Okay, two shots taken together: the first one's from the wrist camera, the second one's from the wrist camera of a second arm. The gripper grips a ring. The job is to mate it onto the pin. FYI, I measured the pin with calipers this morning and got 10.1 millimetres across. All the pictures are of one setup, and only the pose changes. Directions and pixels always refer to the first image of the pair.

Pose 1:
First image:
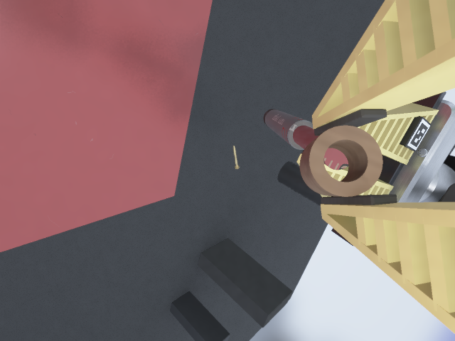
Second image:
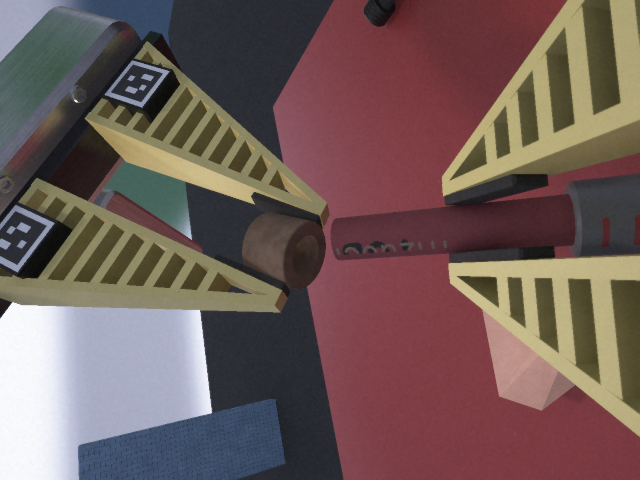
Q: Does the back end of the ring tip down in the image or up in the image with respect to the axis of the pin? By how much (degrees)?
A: up, 19.4 degrees
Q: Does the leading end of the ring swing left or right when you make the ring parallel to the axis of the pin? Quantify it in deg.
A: left, 4.2 degrees
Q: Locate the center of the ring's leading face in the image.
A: x=330, y=165
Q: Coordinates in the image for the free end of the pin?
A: x=338, y=155
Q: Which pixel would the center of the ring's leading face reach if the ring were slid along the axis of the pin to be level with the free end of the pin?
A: x=318, y=157
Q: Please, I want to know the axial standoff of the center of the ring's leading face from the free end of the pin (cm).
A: 1.13 cm

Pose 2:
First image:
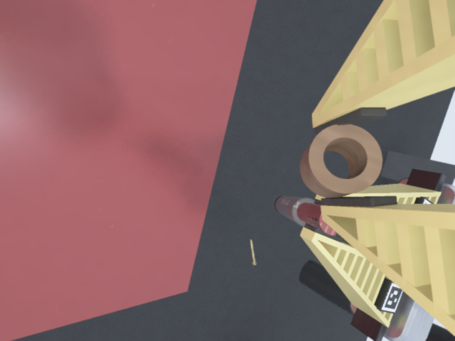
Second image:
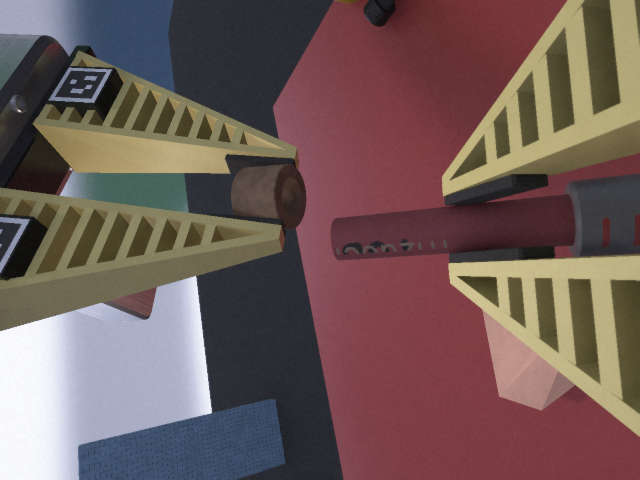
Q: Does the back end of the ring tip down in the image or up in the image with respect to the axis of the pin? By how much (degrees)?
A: up, 5.9 degrees
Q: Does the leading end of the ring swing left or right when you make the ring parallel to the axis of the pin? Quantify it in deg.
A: left, 0.6 degrees
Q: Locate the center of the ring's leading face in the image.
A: x=330, y=168
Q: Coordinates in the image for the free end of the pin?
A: x=333, y=221
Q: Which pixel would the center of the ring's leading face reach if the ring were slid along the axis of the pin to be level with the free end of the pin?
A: x=316, y=172
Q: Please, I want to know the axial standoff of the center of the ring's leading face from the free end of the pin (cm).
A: 1.75 cm

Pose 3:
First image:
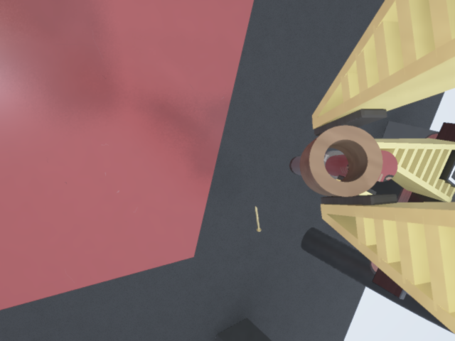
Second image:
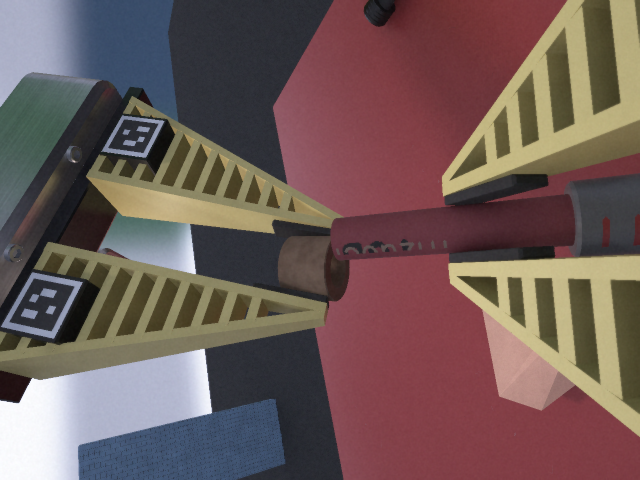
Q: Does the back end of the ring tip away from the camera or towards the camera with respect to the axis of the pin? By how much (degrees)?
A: towards, 0.6 degrees
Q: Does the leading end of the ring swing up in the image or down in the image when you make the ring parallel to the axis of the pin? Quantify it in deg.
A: up, 5.3 degrees
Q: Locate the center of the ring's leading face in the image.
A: x=330, y=165
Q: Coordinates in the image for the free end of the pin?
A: x=381, y=165
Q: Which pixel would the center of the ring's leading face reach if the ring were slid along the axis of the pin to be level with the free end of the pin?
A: x=324, y=165
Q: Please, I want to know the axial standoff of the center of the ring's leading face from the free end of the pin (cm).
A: 0.66 cm

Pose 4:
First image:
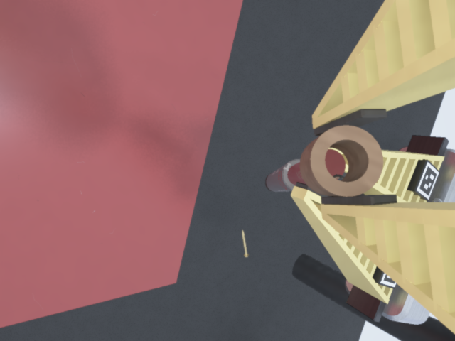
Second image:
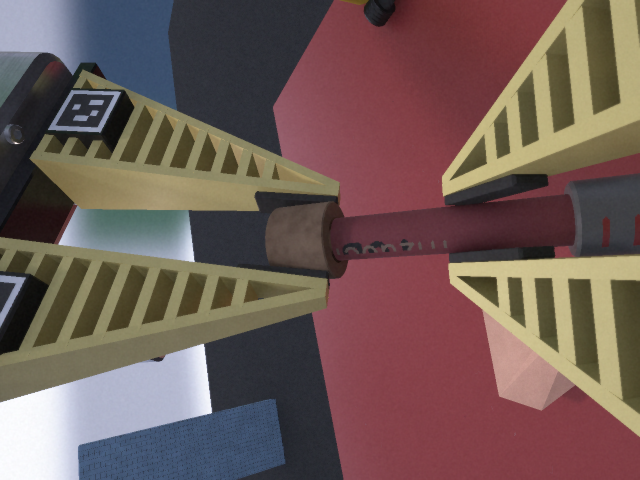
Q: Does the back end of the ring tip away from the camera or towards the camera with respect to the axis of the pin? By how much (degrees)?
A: 0.0 degrees
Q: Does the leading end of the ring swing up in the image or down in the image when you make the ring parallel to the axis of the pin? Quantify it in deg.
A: 0.0 degrees
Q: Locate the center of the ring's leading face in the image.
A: x=329, y=165
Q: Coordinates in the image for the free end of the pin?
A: x=328, y=165
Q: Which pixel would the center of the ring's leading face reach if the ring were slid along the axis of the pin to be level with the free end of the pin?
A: x=329, y=165
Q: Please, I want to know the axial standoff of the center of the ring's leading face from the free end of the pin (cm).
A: 0.01 cm

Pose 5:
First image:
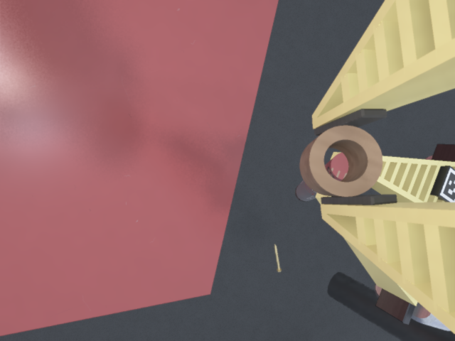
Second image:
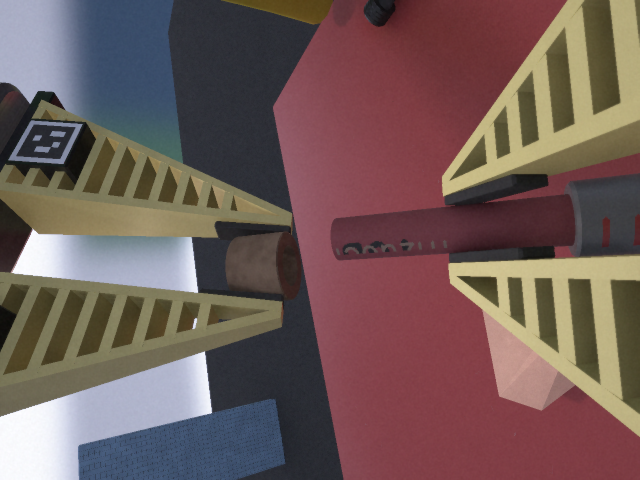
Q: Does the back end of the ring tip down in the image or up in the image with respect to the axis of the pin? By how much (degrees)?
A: down, 3.7 degrees
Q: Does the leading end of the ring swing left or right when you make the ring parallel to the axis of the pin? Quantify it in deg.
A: right, 5.1 degrees
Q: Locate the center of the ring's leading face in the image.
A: x=330, y=165
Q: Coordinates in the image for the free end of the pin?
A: x=345, y=165
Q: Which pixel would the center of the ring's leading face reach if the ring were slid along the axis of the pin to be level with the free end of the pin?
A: x=321, y=172
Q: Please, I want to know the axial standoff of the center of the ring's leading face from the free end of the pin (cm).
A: 1.65 cm
